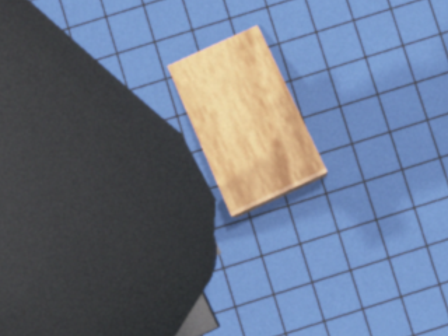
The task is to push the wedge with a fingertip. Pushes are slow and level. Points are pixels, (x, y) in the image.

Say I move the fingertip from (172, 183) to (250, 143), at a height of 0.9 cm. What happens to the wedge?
It slides along with almost no turn.
